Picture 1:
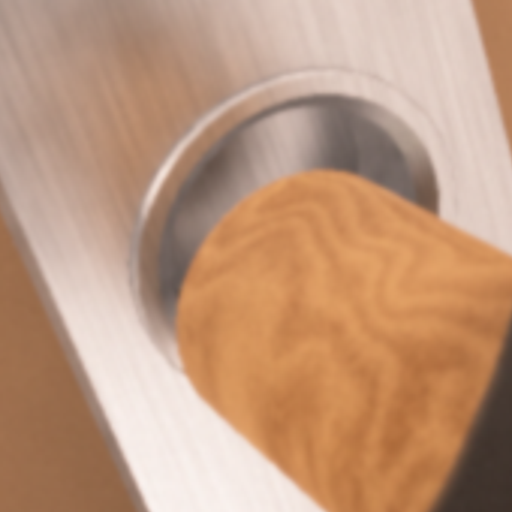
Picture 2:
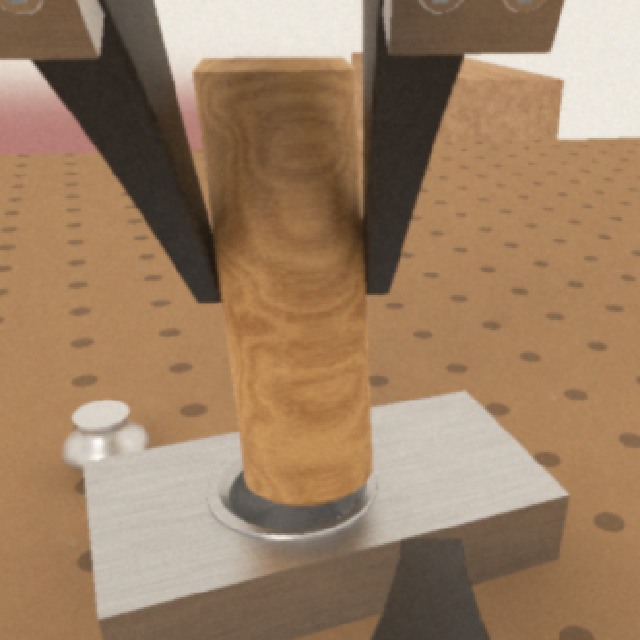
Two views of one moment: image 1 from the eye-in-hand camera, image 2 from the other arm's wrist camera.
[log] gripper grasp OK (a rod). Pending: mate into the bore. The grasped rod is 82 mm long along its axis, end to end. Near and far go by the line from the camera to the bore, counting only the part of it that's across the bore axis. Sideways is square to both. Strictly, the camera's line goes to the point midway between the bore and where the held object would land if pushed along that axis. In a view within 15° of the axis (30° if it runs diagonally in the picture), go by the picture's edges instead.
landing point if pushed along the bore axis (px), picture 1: [278, 278]
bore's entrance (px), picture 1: [308, 238]
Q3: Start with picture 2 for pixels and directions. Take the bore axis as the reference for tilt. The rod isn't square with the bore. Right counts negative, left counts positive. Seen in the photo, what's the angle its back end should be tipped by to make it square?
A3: -3°
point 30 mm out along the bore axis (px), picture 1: [448, 363]
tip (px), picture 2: [310, 476]
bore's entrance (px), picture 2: [293, 481]
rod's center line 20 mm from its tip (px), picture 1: [398, 364]
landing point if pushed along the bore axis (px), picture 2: [311, 490]
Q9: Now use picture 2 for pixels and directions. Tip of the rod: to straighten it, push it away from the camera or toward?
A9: Away
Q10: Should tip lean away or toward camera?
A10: away
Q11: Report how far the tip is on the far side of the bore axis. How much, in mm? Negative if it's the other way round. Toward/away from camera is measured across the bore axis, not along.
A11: -3
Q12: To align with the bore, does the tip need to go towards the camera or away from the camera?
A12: away
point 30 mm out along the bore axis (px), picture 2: [288, 360]
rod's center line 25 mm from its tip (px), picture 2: [301, 369]
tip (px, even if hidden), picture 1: [293, 292]
